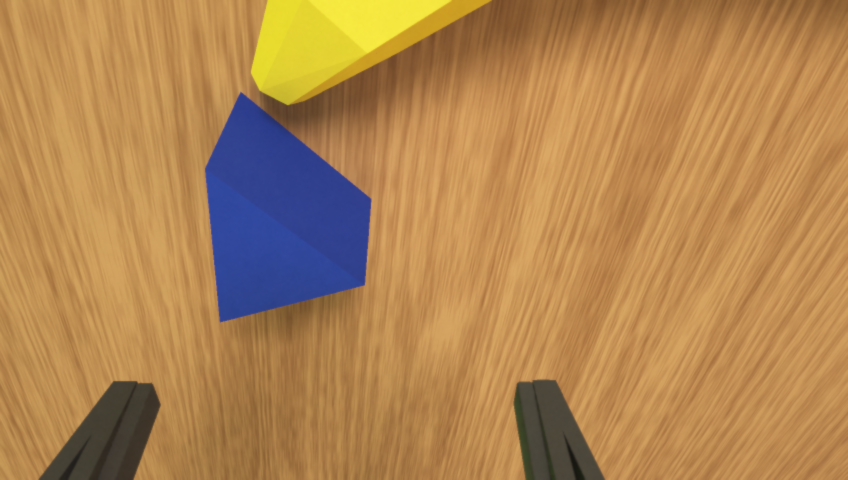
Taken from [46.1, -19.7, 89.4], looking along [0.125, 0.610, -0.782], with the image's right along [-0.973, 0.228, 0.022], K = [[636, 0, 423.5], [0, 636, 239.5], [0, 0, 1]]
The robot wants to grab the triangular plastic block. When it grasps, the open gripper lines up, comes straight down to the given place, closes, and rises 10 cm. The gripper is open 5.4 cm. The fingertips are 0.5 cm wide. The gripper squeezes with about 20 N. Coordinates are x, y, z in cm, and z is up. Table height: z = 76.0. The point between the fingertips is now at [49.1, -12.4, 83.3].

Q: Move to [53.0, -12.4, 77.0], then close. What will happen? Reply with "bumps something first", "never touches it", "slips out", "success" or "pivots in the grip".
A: bumps something first
